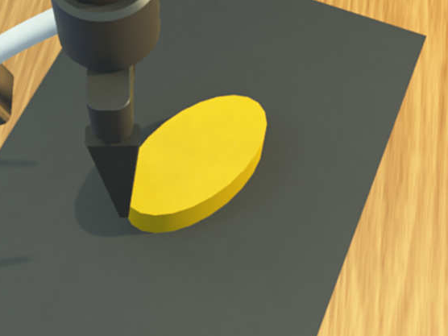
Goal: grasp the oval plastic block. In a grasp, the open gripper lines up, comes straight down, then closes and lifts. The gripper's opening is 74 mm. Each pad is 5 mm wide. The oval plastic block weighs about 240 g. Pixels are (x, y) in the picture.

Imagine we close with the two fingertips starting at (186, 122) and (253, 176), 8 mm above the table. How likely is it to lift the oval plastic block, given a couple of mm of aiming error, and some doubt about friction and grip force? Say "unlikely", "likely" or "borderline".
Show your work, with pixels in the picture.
Way in: clear.
The fingers overlap it by 25 mm from their tips.
Width at the pads: 69 mm
Once gripped, the pads press on it about 15° from head-on.
Weight: about 240 g
Center of mass: (195, 163), 27 mm horizontally from the middle of where it's gripped
The pads can hold that.
Answer: likely
